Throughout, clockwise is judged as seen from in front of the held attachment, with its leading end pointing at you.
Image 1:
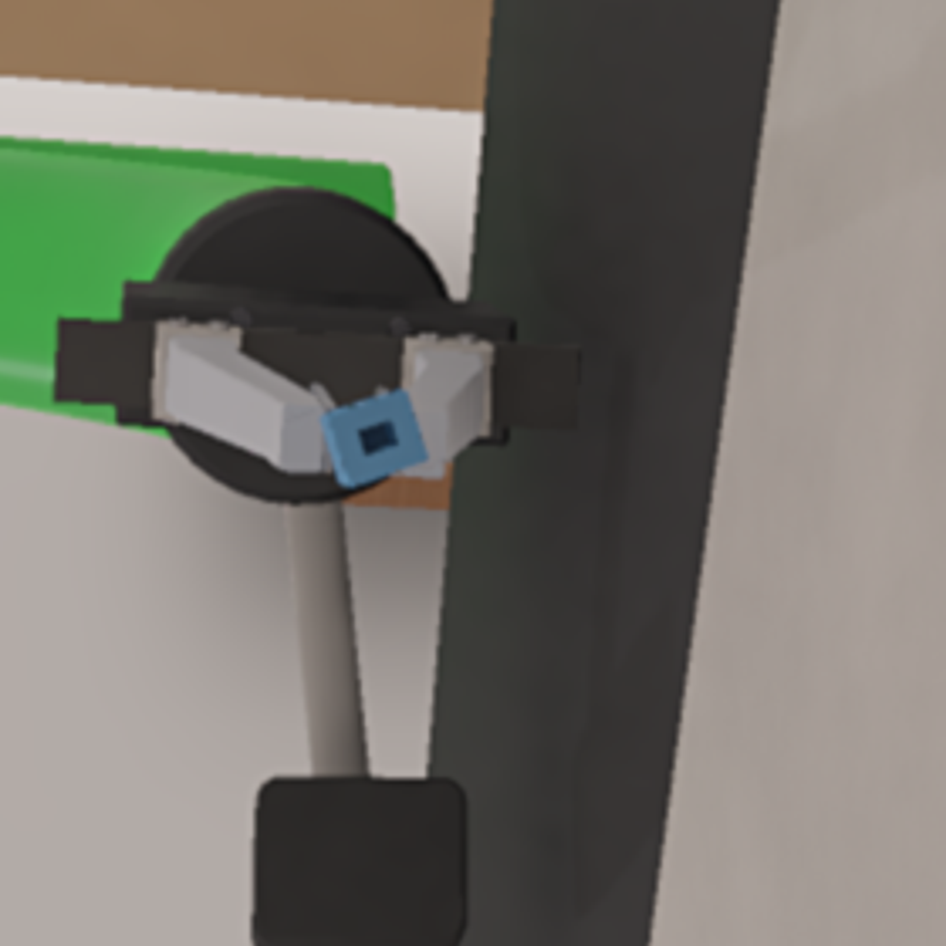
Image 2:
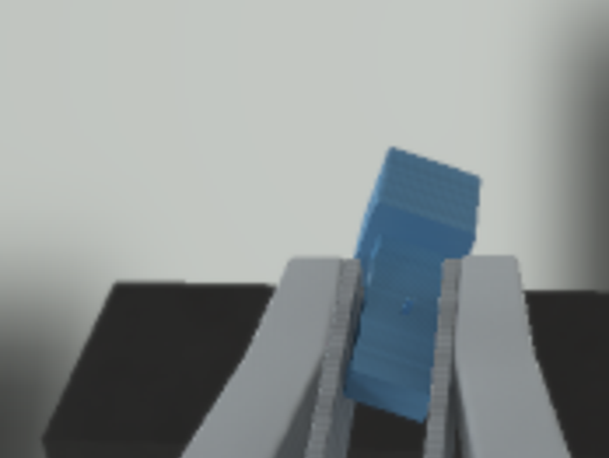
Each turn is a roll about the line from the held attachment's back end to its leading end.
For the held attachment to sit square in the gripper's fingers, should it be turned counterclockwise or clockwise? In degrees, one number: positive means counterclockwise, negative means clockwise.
-21.2
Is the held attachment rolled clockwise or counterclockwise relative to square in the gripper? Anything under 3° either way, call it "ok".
Counterclockwise
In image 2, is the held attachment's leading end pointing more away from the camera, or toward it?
Away
